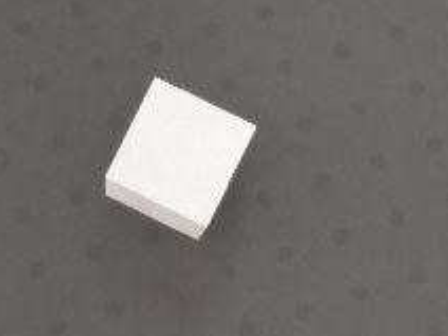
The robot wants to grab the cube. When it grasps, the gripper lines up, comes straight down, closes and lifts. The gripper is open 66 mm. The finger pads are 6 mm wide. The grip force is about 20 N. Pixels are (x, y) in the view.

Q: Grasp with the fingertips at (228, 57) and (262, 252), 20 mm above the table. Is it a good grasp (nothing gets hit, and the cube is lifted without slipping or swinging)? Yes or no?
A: No
